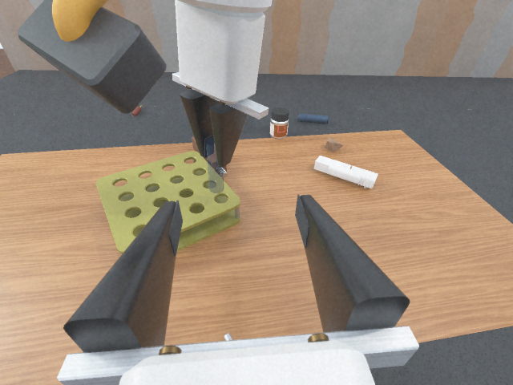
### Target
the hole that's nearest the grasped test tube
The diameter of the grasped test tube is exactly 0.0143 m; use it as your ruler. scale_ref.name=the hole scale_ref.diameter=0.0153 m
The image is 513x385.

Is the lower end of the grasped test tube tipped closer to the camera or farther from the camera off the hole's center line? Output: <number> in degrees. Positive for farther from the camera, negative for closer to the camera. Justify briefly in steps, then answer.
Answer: Lower end at (216, 189)
50 mm back along its center line: (214, 145)
If it were straight, that would be at (212, 146)
The difference has a component of 0.9 px farther from the camera
At about 0.59 px/mm, that's 0.9 / 0.59 = 1.5 mm
Its upper end leans asin(1.5 / 50) = 2° that way, so its lower end points closer to the camera
=> -2
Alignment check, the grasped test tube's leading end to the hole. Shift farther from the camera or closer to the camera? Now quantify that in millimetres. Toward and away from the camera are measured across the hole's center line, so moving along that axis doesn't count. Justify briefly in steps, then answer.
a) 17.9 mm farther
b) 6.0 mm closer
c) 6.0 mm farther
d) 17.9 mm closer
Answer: Lower end at (216, 189), hole at (221, 197)
Gap along the axis ≈ 17.3 mm
Pushed straight in, it lands at (218, 202)
Its miss has a component of 3.8 px closer to the camera
Scale that way ≈ 0.63 px/mm
Offset = 3.8 / 0.63 = 6.0 mm
=> c
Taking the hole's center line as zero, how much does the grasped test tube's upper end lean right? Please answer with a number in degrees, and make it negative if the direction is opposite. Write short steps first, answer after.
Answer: Lower end at (216, 189)
50 mm back along its center line: (214, 145)
If it were straight, that would be at (212, 146)
The difference has a component of 1.8 px right
At about 1.14 px/mm, that's 1.8 / 1.14 = 1.6 mm
Its upper end leans asin(1.6 / 50) = 2° that way, so its lower end points left
=> 2
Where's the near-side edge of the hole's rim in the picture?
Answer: (221, 202)
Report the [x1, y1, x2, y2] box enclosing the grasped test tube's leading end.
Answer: [210, 185, 223, 193]
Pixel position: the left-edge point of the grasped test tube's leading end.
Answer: (210, 189)
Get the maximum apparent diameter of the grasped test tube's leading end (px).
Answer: 13
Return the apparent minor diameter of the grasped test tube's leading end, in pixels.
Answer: 8
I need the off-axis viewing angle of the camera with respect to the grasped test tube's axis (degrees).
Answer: 52
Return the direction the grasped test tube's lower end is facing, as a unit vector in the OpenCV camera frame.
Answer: [-0.05, 0.78, 0.63]
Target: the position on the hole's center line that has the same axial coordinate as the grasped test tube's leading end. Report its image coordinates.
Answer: (220, 185)
